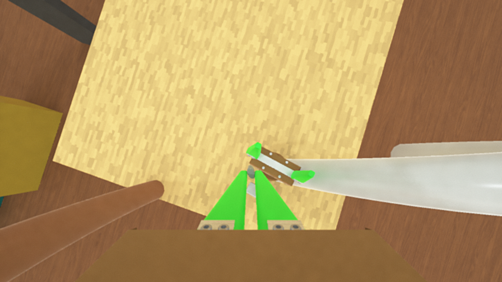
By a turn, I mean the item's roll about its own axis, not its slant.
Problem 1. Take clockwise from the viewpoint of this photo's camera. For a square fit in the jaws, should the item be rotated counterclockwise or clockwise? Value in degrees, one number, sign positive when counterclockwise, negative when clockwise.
-24
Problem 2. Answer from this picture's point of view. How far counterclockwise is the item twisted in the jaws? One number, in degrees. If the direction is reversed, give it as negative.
24
